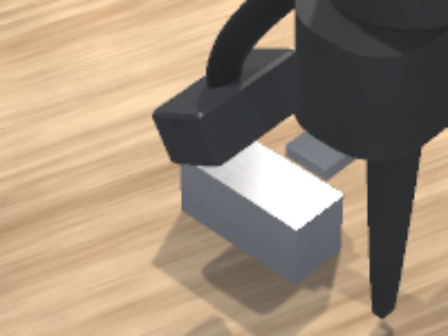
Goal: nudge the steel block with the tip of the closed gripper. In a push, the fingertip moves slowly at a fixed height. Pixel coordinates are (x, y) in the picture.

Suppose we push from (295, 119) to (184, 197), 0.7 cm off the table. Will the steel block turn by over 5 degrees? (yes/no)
yes
